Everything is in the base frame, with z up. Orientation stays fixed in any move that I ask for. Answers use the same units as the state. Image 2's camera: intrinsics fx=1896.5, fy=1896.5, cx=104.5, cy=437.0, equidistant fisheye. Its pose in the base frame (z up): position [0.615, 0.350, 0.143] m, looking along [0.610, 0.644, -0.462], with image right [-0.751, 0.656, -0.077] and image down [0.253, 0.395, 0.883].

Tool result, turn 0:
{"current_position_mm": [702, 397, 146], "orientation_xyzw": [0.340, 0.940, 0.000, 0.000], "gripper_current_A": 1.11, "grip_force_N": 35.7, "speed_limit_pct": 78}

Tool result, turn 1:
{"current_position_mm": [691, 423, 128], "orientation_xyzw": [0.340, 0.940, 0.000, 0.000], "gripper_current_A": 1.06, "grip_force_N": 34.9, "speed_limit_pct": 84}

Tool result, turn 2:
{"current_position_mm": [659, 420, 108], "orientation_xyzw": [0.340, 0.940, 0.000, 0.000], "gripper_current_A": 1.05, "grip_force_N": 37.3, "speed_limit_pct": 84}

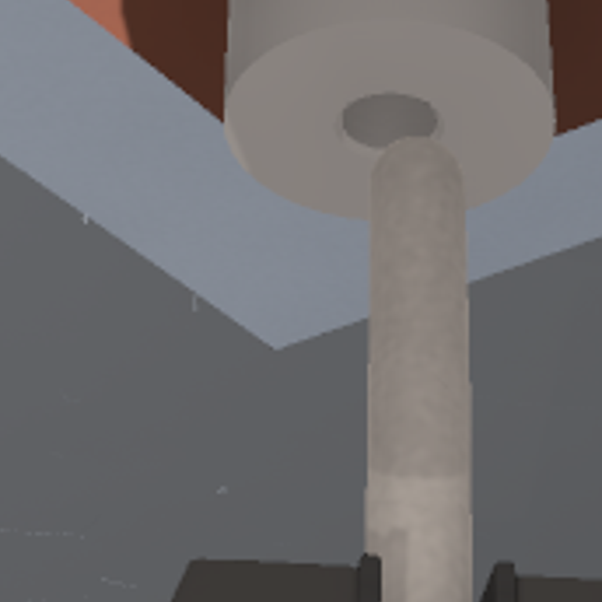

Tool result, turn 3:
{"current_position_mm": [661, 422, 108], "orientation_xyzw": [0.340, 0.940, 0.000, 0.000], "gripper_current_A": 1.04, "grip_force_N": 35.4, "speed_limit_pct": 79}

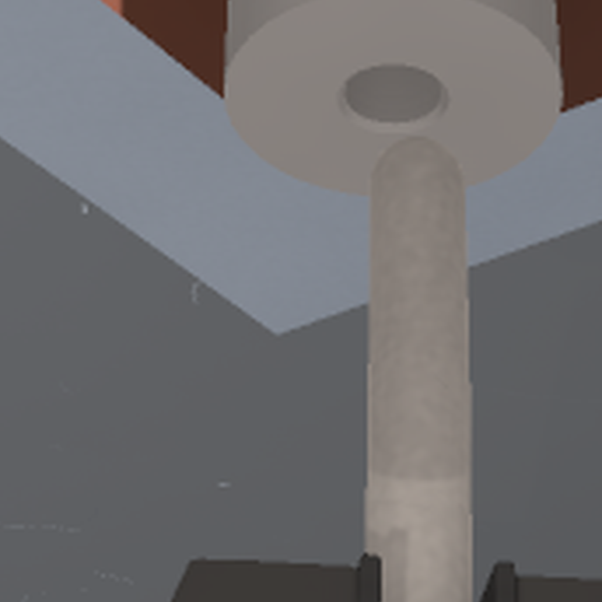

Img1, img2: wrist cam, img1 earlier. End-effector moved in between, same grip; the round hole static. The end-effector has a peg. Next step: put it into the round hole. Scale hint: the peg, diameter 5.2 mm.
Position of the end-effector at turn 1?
[691, 423, 128]
